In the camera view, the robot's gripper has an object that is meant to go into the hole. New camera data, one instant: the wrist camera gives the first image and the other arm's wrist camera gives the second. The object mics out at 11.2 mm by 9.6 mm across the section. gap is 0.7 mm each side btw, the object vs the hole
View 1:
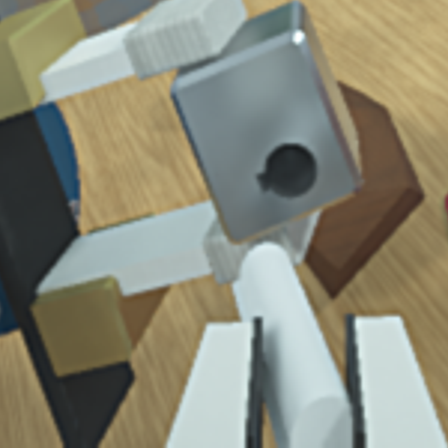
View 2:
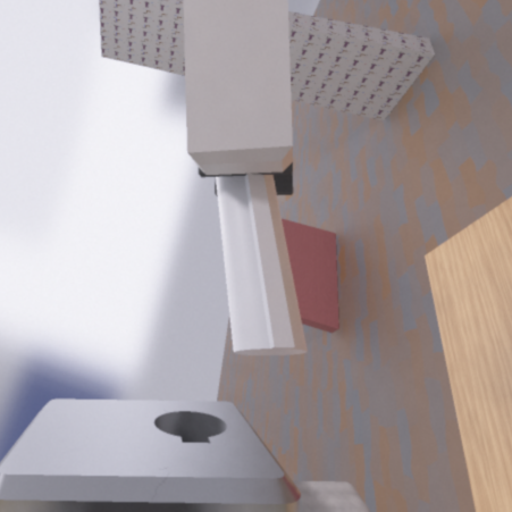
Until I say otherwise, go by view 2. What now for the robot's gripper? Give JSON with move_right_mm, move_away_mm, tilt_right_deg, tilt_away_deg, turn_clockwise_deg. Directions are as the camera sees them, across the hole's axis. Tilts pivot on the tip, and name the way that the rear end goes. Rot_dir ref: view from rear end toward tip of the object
{"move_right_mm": -11.7, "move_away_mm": 6.7, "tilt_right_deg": 3, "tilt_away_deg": -15, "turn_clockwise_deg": -1}
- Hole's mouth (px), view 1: (290, 170)
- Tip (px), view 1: (265, 271)
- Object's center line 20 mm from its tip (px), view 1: (287, 333)
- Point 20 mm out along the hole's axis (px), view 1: (288, 226)
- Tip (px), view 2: (269, 352)
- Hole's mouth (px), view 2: (190, 423)
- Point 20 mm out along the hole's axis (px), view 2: (186, 285)
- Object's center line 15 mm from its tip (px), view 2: (254, 247)
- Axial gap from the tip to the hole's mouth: 12 mm
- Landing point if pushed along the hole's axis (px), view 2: (277, 450)
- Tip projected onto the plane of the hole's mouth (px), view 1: (268, 235)
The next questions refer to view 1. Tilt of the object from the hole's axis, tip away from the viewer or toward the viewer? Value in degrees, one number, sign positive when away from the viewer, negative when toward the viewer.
6
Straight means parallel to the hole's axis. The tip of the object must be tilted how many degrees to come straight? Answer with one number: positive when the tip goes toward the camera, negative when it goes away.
+6°
